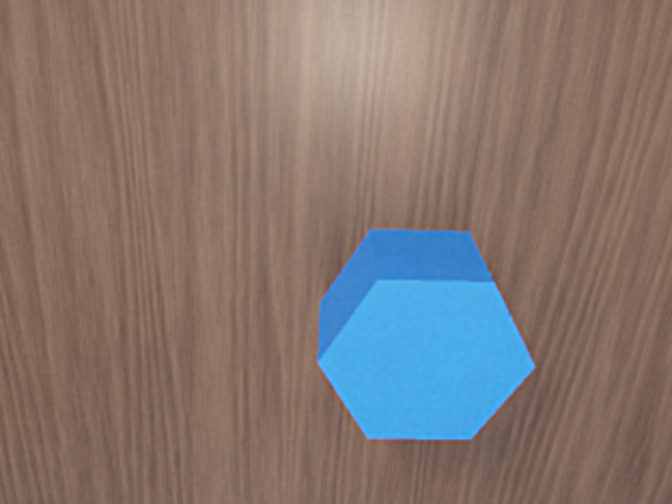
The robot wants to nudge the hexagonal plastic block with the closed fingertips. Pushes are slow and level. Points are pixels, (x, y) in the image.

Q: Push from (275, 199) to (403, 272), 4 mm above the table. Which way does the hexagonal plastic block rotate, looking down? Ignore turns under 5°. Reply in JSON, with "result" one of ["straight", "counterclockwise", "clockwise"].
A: {"result": "clockwise"}
